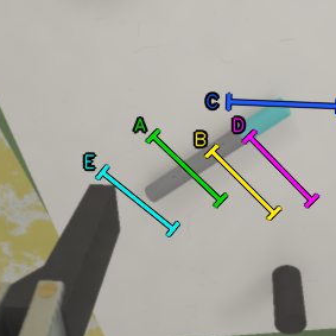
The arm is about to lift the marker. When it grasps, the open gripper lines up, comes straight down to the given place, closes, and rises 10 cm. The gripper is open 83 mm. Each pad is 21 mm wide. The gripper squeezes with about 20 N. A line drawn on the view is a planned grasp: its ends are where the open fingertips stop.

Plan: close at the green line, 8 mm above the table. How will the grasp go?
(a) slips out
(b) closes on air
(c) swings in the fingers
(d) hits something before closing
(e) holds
e
